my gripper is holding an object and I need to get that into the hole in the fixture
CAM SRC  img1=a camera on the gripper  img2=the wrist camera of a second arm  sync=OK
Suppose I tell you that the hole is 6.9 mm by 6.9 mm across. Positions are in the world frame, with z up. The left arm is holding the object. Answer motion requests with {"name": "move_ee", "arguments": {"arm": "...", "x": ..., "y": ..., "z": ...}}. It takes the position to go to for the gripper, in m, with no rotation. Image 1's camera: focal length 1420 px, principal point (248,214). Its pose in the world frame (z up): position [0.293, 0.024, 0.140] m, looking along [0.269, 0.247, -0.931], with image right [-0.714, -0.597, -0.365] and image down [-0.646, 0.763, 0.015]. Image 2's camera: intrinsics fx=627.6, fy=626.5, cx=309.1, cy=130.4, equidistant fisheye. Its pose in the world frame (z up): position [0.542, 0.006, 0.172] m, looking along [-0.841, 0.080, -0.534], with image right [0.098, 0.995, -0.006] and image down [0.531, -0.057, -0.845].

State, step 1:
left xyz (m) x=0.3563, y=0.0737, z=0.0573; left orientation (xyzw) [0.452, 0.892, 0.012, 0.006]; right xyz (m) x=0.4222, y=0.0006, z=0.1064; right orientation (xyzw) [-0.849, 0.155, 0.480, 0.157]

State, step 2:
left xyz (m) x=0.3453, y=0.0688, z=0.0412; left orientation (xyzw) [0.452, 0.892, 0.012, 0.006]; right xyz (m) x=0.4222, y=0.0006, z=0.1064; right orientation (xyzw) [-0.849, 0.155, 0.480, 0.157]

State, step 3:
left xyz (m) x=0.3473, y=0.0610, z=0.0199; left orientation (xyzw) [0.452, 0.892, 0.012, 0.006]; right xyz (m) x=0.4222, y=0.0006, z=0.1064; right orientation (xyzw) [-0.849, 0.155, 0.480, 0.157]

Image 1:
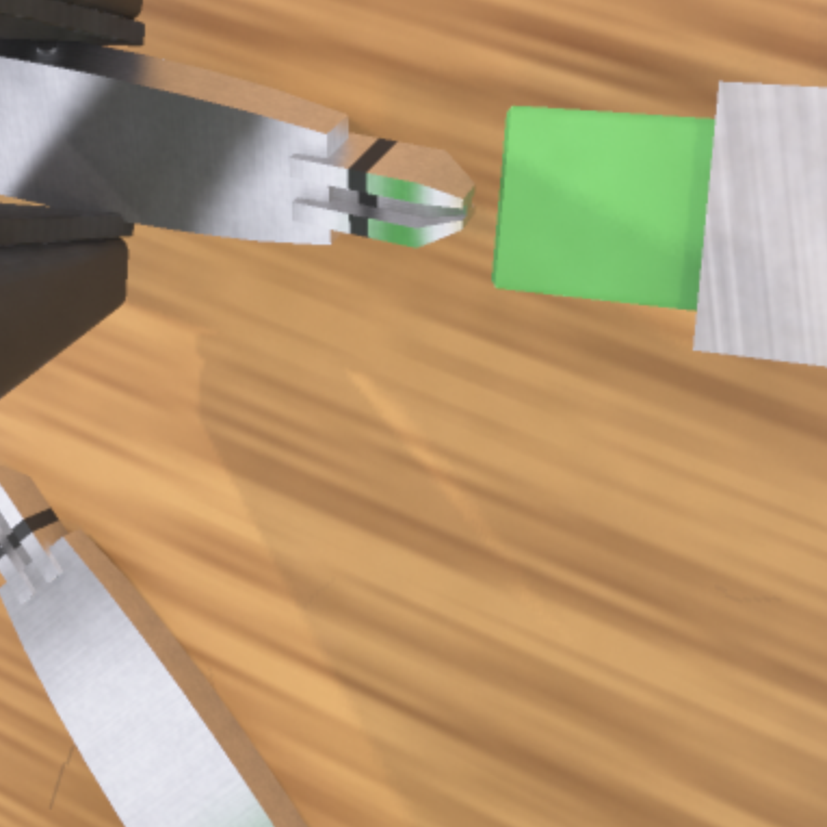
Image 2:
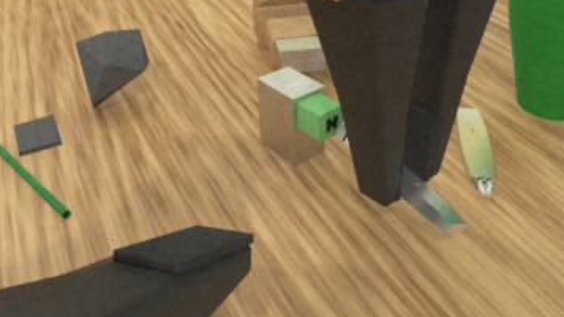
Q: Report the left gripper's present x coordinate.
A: 0.3473

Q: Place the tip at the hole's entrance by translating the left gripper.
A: {"name": "move_ee", "arguments": {"arm": "left", "x": 0.3450, "y": 0.0580, "z": 0.0196}}

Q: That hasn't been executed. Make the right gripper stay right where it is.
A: {"name": "move_ee", "arguments": {"arm": "right", "x": 0.4222, "y": 0.0006, "z": 0.1064}}
